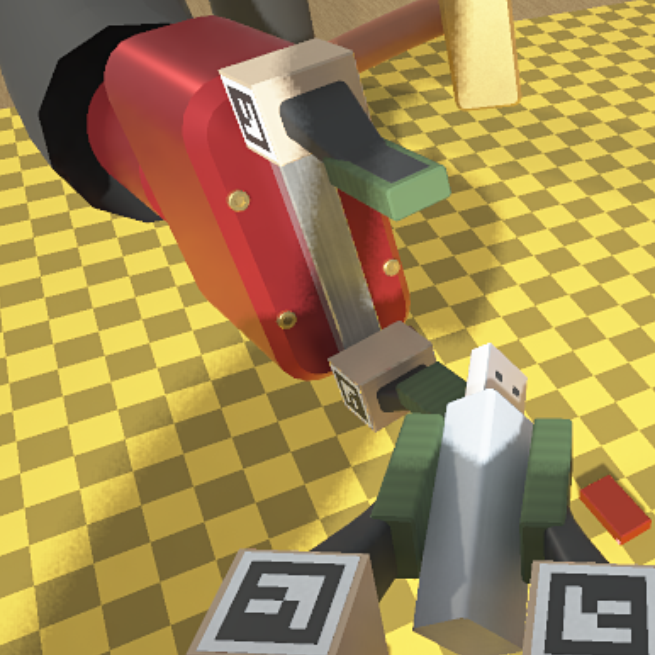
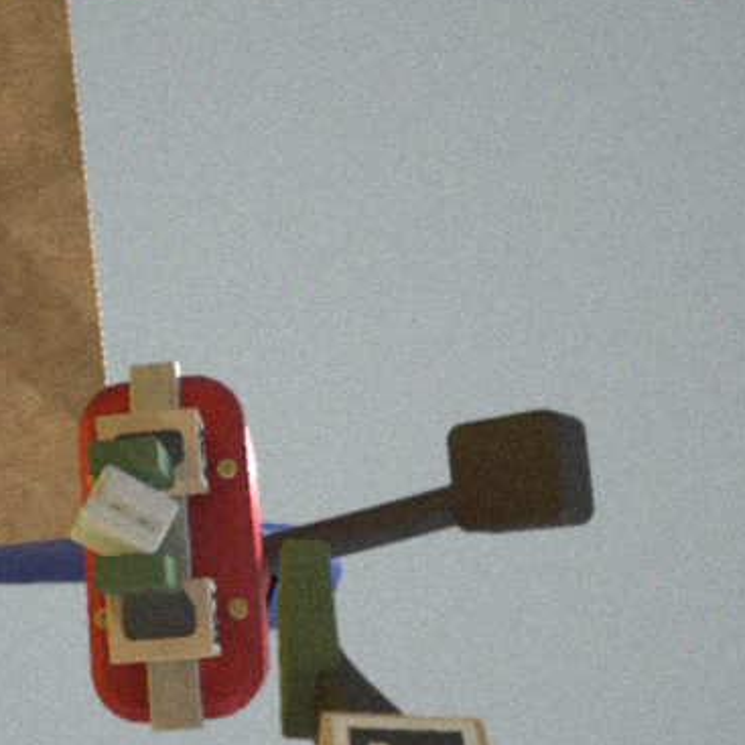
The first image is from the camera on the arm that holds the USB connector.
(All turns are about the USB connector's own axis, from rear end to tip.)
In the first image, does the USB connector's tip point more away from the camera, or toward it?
Away
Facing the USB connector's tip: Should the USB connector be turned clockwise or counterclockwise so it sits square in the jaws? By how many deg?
32° counterclockwise
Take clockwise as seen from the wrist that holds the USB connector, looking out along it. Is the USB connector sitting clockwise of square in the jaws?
No
